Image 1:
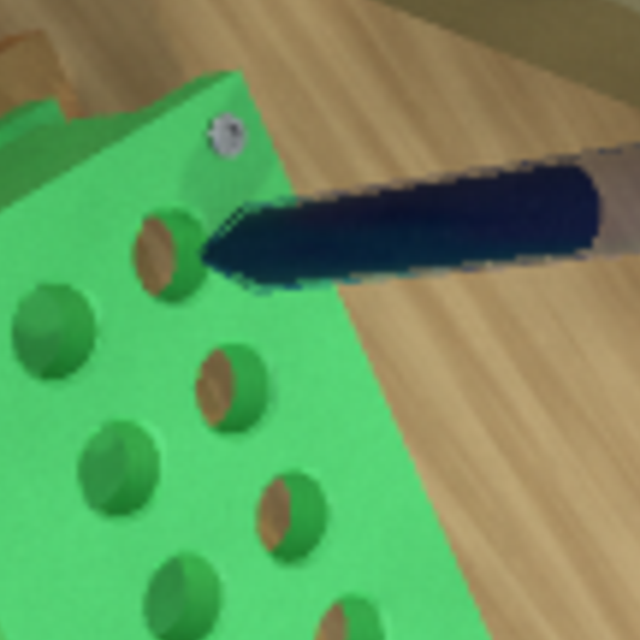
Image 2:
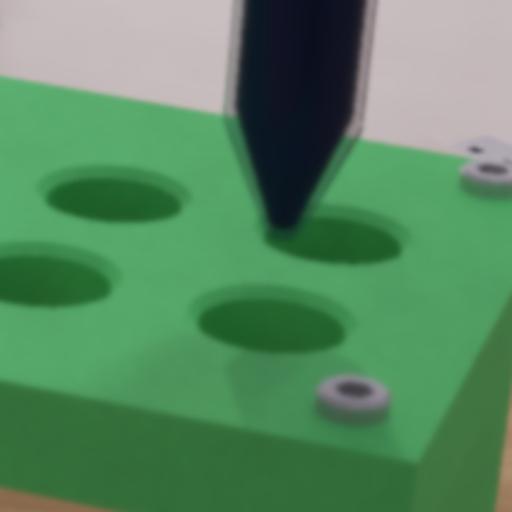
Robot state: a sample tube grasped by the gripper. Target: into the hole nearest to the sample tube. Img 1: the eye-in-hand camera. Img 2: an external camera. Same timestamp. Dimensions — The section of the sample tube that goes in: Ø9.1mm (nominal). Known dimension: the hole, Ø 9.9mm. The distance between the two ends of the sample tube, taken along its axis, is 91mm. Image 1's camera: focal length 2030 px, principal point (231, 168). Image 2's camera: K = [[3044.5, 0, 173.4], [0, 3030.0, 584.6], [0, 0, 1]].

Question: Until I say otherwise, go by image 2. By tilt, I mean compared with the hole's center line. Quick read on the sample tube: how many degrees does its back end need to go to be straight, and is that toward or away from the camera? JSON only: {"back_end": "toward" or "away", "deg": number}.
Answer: {"back_end": "away", "deg": 5}
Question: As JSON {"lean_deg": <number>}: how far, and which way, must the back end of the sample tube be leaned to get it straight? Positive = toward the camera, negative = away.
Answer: {"lean_deg": -5}
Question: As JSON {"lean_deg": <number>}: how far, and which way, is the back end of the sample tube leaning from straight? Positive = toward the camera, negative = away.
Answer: {"lean_deg": 5}
